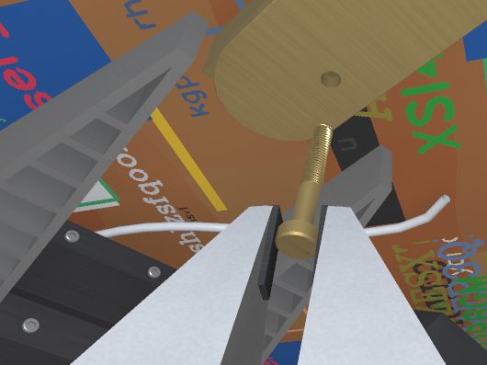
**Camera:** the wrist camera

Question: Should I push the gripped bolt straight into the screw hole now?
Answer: Not yet. Tilt the gripped bolt's rear end 4 degrees to the right, pivoting on its tip. Then slide it straight in.
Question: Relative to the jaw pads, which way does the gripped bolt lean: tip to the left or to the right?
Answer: Right
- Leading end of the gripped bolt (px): [323, 130]
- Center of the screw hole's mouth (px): [330, 79]
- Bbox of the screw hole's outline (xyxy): [320, 71, 341, 87]
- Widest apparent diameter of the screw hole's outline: 21 px
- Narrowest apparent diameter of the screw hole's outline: 16 px
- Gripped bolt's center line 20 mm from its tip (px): [310, 188]
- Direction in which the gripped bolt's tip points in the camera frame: [0.08, -0.75, 0.66]
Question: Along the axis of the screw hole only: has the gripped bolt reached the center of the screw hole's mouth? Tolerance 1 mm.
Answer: No
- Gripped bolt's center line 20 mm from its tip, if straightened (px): [315, 189]
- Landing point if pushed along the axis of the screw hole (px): [330, 79]
